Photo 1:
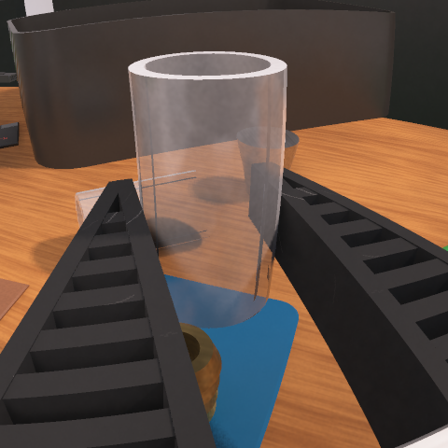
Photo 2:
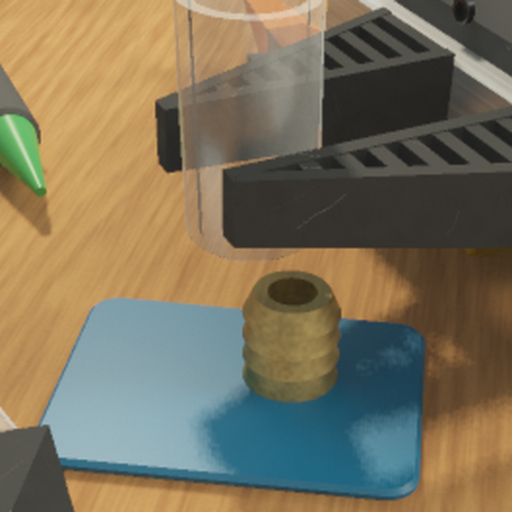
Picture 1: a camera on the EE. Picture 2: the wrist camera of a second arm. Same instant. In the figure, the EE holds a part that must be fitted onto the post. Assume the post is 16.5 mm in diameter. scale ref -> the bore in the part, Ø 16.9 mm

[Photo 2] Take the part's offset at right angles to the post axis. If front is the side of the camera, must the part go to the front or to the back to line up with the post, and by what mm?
To the front, 3.7 mm.
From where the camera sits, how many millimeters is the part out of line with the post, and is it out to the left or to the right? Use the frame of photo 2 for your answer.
6.6 mm, to the left
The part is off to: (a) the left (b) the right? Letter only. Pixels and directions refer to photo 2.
a
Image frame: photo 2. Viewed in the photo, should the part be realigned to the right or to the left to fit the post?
Right
